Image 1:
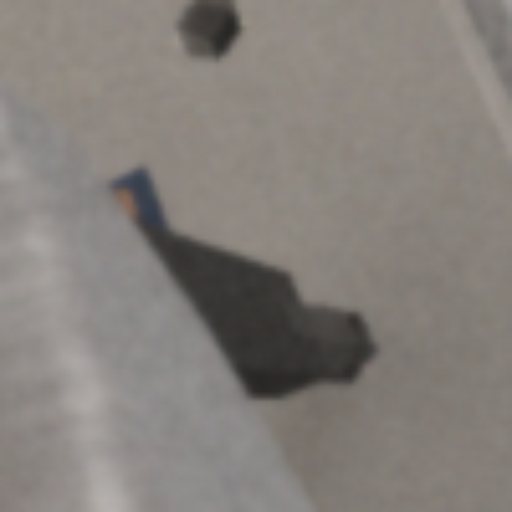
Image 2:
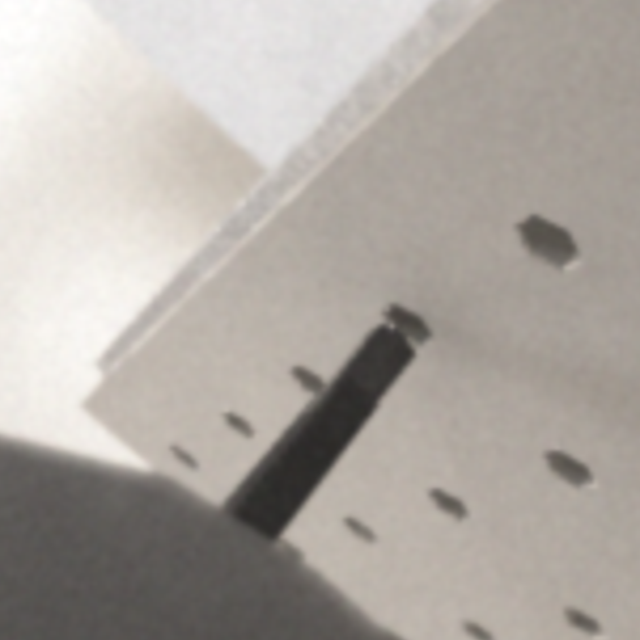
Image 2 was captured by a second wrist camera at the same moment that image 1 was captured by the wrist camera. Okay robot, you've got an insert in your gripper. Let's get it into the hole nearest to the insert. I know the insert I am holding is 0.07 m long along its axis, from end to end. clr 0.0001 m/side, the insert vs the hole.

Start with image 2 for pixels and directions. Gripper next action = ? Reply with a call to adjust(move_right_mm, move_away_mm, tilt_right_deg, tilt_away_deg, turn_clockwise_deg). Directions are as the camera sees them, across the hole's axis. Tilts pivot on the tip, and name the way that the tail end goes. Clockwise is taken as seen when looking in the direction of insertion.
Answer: adjust(0.1, 0.0, 0, 0, 0)
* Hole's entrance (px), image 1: (335, 345)
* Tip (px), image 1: (325, 342)
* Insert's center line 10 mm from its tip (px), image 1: (239, 326)
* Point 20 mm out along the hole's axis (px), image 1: (154, 313)
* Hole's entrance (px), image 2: (408, 326)
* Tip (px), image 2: (394, 341)
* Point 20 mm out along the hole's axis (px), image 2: (233, 542)
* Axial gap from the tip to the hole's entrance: 2 mm
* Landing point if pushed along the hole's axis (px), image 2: (407, 325)
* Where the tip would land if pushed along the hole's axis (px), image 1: (337, 344)
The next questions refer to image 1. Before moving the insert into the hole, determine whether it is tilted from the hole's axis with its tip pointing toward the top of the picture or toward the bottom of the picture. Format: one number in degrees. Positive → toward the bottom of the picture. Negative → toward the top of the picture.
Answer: 0
